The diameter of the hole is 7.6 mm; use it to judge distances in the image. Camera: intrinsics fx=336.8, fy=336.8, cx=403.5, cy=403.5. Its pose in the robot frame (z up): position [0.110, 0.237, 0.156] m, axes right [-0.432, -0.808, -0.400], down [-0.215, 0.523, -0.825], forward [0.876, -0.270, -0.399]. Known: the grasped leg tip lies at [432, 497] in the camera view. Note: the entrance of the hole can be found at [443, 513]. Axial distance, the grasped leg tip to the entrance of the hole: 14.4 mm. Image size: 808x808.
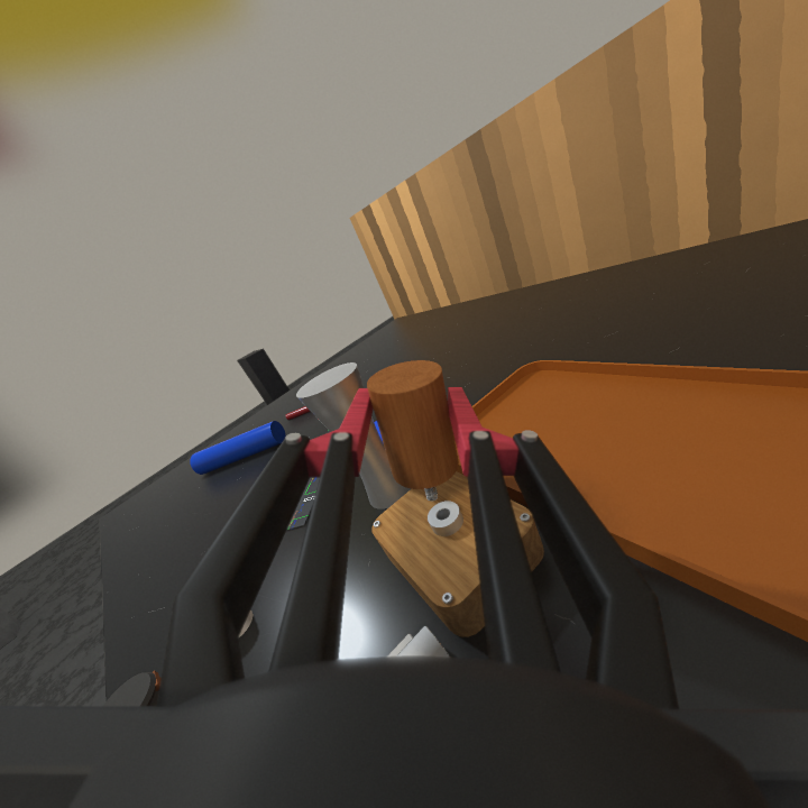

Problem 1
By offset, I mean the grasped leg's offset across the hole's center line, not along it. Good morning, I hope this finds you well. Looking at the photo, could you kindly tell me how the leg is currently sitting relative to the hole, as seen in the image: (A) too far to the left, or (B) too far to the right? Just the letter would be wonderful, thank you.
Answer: A
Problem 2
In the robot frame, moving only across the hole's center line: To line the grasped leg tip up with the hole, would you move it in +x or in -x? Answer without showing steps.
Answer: +x
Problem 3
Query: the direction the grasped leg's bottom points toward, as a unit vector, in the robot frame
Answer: [0.12, 0.16, -0.98]
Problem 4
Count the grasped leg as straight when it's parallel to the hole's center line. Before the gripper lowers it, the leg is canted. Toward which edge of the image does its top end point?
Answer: Right
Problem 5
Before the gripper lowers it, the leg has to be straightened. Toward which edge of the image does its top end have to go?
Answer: Left
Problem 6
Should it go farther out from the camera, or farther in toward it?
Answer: Farther out from the camera, 2 mm.
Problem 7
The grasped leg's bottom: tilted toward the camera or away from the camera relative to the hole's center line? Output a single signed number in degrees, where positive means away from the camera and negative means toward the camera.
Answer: 5
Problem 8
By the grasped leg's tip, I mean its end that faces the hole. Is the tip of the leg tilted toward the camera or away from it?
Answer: away
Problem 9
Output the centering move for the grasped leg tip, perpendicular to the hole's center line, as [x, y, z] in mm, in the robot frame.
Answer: [1.5, -1.4, 0.0]
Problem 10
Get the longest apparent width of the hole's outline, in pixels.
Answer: 14 px
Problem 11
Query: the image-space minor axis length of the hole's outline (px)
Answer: 10 px
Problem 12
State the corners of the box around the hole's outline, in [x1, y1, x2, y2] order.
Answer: [436, 508, 449, 519]
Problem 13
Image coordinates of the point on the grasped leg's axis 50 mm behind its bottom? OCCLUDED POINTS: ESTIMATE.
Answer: [412, 412]
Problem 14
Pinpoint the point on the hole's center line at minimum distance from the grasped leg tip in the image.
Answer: [433, 494]
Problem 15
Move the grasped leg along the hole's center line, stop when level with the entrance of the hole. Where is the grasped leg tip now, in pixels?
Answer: [442, 516]
